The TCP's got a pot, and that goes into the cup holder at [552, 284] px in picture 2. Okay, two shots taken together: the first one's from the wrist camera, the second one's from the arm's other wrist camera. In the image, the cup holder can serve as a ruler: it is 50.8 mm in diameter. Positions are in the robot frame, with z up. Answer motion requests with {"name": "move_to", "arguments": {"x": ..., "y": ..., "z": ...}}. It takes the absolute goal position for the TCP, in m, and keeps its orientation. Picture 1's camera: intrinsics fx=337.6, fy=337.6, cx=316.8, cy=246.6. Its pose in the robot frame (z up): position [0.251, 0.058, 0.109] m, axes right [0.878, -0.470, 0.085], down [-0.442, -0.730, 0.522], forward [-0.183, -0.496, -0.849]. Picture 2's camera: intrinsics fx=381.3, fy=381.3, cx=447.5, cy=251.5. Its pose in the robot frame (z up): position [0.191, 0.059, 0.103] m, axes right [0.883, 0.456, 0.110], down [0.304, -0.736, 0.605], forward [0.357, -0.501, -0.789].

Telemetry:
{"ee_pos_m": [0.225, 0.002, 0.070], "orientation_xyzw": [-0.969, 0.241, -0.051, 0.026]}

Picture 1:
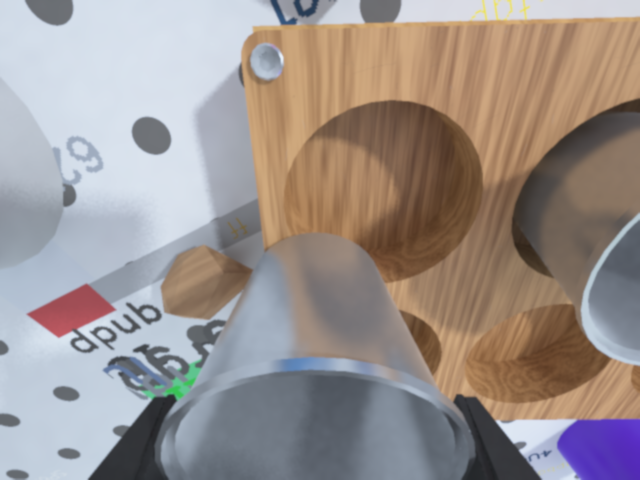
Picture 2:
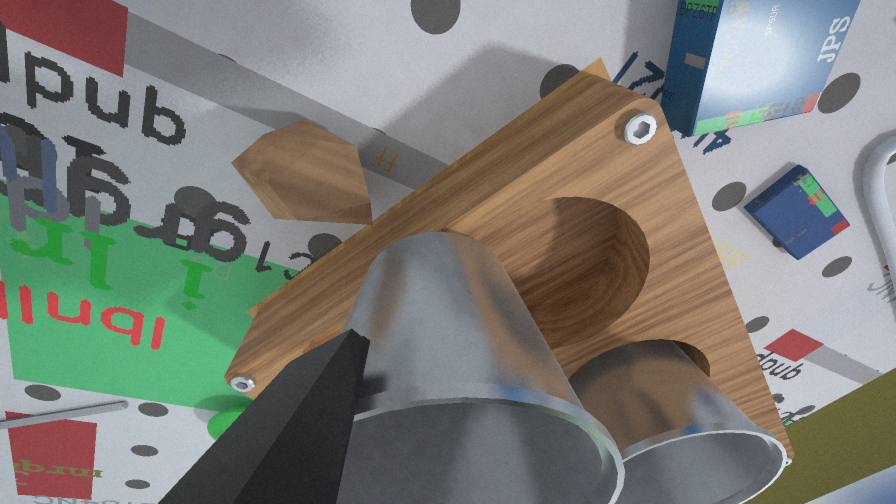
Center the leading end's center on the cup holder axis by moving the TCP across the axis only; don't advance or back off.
{"name": "move_to", "arguments": {"x": 0.252, "y": 0.017, "z": 0.071}}
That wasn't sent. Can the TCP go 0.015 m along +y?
{"name": "move_to", "arguments": {"x": 0.225, "y": 0.017, "z": 0.070}}
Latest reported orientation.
[-0.969, 0.241, -0.051, 0.026]
